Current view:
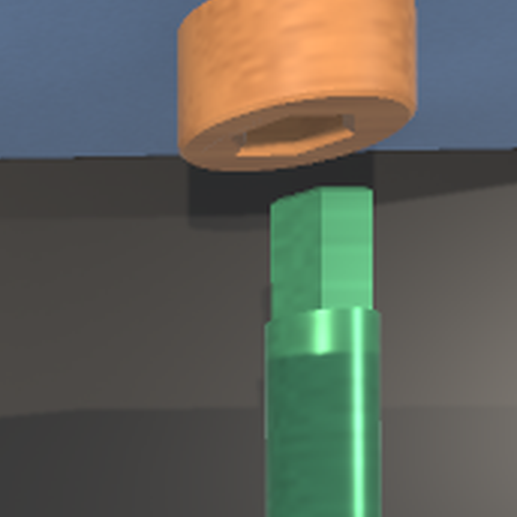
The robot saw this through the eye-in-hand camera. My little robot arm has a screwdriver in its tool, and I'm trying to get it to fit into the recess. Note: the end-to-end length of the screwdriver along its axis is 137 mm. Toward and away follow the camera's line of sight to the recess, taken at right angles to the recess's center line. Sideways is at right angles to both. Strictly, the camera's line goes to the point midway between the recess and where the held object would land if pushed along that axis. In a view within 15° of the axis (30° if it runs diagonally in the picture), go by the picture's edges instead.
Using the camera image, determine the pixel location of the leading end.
[319, 199]

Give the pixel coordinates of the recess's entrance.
[292, 136]

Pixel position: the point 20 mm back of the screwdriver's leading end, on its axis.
[322, 441]

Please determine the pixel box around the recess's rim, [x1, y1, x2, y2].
[242, 119, 342, 152]

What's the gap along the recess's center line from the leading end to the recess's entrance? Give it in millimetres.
7.1 mm

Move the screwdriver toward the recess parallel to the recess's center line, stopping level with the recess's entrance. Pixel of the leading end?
[319, 114]

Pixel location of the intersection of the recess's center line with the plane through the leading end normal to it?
[293, 218]

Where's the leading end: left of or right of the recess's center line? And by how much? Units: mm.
right, 1.9 mm

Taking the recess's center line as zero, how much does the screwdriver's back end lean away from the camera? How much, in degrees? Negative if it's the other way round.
0

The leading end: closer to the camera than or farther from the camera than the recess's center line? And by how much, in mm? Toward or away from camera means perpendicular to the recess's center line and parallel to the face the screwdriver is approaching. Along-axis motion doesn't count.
closer, 4.3 mm

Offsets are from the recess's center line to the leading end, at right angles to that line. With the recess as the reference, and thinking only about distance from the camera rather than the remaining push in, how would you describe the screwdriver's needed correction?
Further from the camera

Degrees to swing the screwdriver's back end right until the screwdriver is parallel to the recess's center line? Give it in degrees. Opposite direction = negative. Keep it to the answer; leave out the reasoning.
0
